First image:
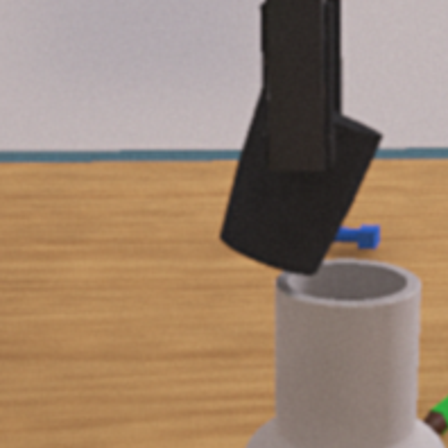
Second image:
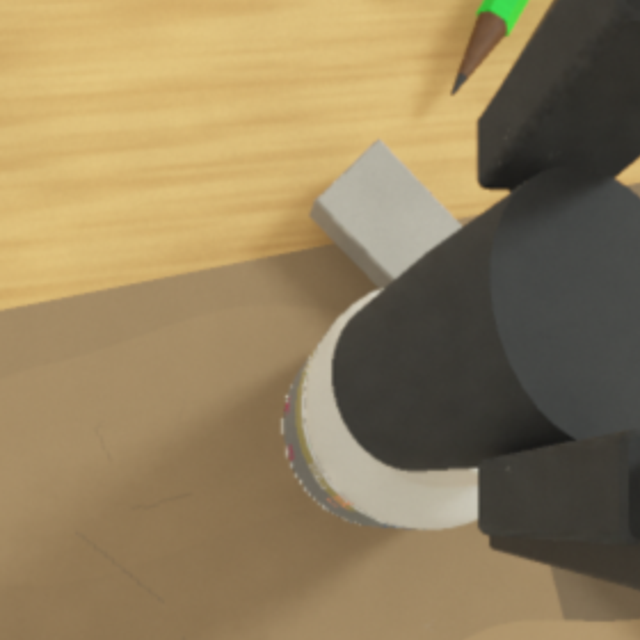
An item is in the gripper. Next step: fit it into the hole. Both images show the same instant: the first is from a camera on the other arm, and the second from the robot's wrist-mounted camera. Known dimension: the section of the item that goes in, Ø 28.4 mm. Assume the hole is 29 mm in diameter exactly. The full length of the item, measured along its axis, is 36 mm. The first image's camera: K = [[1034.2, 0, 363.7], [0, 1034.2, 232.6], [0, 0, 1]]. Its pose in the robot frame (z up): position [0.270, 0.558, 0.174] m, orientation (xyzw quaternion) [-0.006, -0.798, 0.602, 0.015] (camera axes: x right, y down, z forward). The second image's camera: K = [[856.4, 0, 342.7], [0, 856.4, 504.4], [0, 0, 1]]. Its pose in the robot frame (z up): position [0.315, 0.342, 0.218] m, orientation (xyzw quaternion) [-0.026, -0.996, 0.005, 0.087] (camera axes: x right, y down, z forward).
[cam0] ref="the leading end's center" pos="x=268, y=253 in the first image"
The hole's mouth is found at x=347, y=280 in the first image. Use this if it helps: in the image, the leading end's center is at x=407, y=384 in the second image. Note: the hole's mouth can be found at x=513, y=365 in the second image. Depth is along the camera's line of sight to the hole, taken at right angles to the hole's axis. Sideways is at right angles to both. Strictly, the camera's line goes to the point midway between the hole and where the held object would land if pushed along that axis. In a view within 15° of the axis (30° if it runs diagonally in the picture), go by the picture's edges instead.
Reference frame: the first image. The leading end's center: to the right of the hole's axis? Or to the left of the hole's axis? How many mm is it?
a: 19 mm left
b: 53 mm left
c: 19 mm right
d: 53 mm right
a
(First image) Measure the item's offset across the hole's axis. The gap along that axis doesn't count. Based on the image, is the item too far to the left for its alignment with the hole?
Yes
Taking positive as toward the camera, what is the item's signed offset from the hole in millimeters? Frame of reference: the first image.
+3 mm
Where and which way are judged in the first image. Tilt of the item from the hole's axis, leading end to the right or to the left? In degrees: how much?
Left, 21 deg
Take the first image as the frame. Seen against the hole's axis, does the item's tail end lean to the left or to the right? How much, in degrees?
Right, 21 deg
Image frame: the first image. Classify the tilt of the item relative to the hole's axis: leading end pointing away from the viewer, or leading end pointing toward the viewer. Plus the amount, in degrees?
Toward, 4 deg
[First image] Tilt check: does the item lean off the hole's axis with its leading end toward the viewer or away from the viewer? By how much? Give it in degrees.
Toward, 4 deg
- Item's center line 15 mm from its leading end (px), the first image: x=291, y=194
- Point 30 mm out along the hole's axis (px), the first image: x=349, y=158
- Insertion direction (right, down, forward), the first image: [-0.02, 0.96, 0.27]
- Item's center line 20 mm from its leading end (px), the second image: x=502, y=347
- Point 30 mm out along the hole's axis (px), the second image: x=607, y=321
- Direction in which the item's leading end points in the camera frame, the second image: [-0.50, 0.10, 0.86]
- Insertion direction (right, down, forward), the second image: [-0.17, 0.01, 0.98]
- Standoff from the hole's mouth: 8 mm
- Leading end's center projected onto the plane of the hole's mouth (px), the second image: x=395, y=392
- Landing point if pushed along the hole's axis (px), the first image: x=268, y=284
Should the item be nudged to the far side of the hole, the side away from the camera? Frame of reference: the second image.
Yes
